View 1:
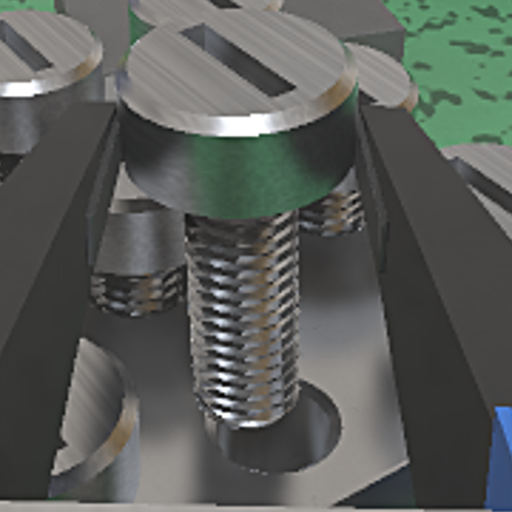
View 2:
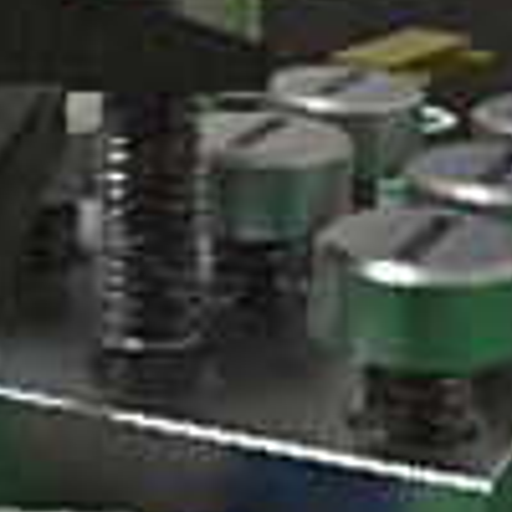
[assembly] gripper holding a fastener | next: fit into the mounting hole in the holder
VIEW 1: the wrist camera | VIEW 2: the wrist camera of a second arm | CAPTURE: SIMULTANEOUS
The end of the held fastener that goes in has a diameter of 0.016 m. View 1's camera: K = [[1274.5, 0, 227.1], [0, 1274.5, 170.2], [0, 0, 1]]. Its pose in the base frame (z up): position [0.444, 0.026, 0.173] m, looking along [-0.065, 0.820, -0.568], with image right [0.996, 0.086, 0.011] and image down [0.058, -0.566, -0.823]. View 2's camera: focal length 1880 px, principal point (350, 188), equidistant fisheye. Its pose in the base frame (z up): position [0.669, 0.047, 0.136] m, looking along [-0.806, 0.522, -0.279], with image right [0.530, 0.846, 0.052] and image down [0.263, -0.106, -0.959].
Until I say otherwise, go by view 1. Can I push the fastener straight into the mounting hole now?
Not yet. Tilt the fastener's upper end 2 deg right, pivoting on its bottom. Move the fastener 0.4 cm right and 0.2 cm closer to the camera. Then push it straight in.
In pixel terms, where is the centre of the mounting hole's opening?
(273, 422)
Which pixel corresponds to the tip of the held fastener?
(246, 393)
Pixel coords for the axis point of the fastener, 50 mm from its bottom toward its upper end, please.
(237, 108)
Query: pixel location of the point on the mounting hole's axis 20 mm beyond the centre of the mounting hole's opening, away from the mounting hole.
(278, 321)
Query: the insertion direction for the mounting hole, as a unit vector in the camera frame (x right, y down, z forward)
[-0.01, 0.82, 0.57]
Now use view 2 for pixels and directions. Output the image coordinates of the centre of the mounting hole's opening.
(150, 369)
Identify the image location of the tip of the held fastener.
(149, 334)
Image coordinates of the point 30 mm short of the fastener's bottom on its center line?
(149, 136)
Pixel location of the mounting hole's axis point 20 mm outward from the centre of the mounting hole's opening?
(153, 239)
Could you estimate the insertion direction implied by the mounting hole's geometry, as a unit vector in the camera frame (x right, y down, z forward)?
[-0.05, 0.96, 0.28]
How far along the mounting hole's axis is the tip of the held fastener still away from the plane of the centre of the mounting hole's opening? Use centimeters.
0.4 cm
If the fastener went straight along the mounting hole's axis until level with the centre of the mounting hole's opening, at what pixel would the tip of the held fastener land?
(149, 357)
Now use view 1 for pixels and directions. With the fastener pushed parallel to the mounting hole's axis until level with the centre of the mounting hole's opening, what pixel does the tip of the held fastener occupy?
(246, 410)
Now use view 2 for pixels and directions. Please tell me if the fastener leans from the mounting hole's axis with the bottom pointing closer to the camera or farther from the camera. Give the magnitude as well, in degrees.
closer, 2 deg
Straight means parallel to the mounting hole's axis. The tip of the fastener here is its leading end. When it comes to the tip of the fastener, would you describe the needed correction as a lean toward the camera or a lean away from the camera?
Away
